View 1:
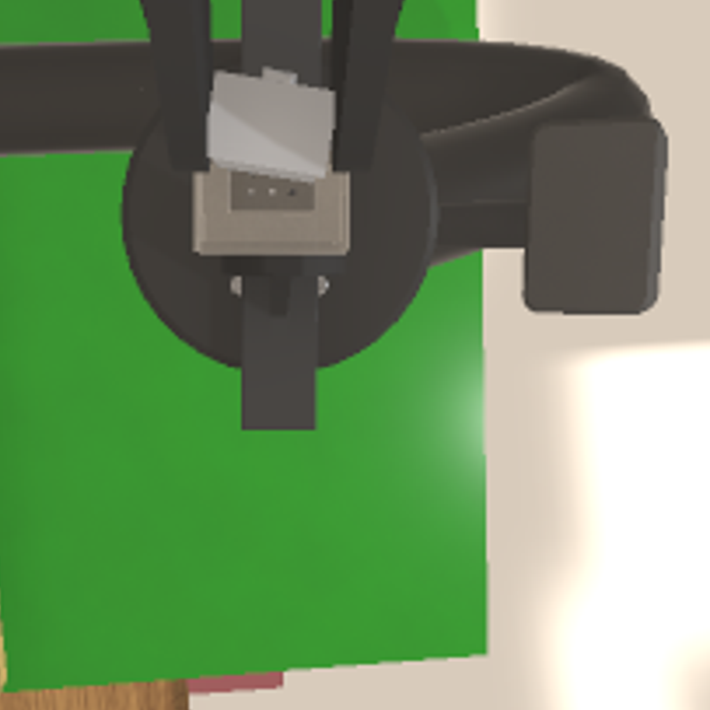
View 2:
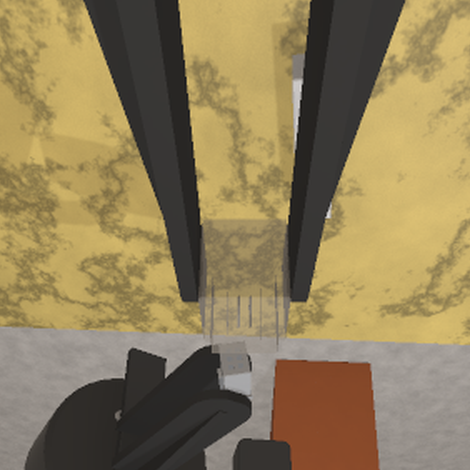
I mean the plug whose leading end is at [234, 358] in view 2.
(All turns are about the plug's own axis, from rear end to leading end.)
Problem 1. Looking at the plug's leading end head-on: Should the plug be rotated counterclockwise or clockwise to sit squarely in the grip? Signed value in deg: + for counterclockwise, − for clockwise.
-9.1
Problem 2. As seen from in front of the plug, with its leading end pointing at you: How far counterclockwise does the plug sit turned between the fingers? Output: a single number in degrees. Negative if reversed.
9.1
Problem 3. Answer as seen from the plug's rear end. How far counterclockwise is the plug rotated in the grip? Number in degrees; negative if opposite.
-9.1
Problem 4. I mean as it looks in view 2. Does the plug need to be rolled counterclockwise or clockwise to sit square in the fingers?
Clockwise
